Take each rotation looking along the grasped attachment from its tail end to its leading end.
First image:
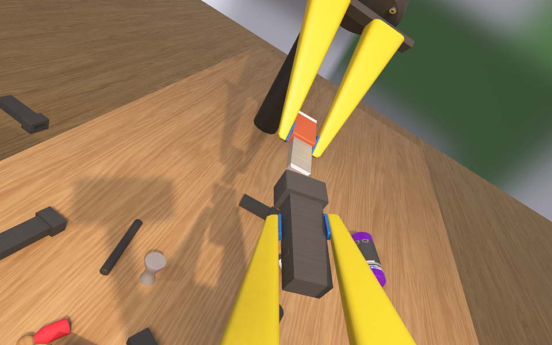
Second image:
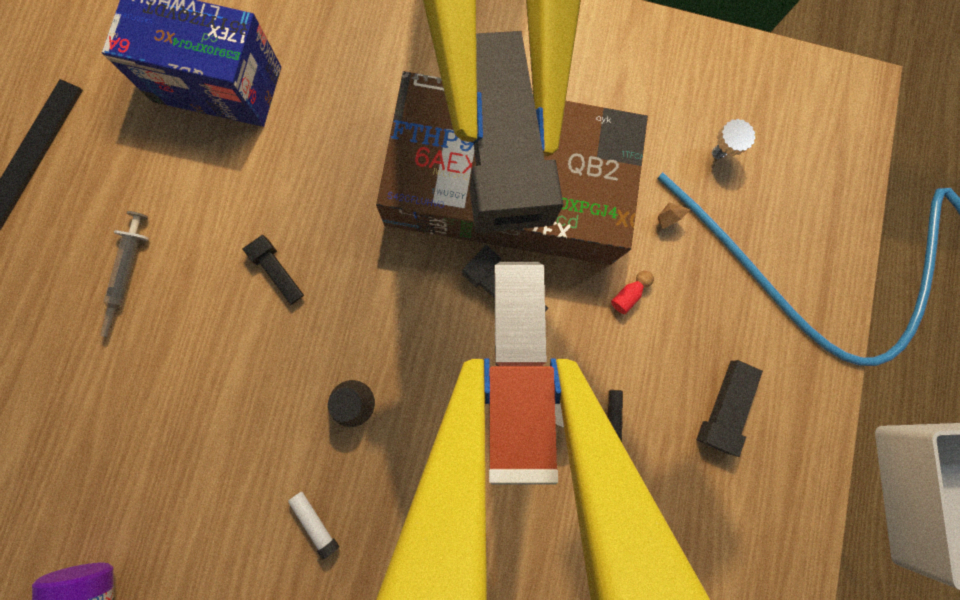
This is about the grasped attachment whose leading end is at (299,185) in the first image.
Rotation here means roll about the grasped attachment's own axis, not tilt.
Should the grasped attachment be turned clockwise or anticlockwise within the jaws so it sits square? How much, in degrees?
anticlockwise, 26.7 deg

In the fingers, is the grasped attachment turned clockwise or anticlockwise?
clockwise
